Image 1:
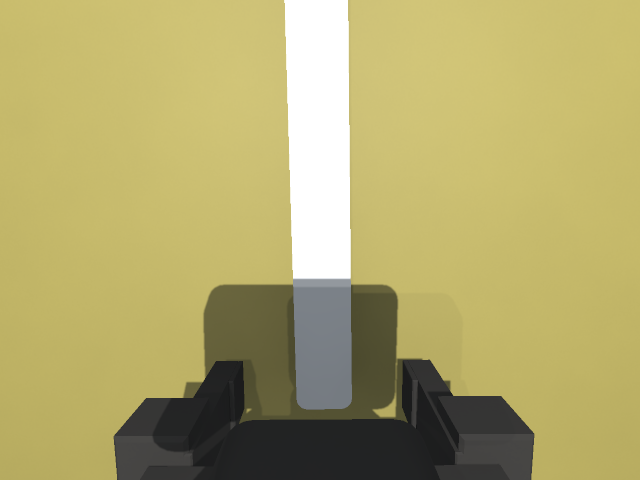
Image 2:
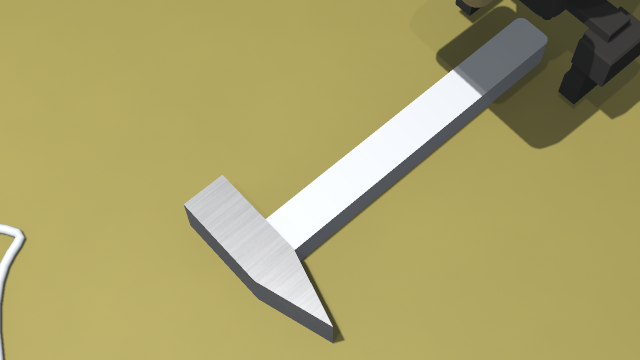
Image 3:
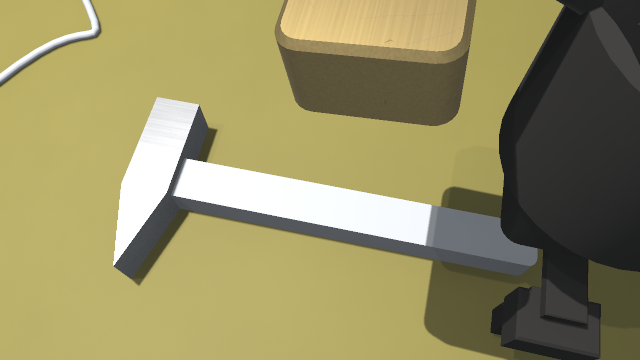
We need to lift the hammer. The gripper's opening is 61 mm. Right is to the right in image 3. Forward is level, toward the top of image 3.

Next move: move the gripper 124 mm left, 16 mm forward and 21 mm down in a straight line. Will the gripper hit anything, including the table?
Yes
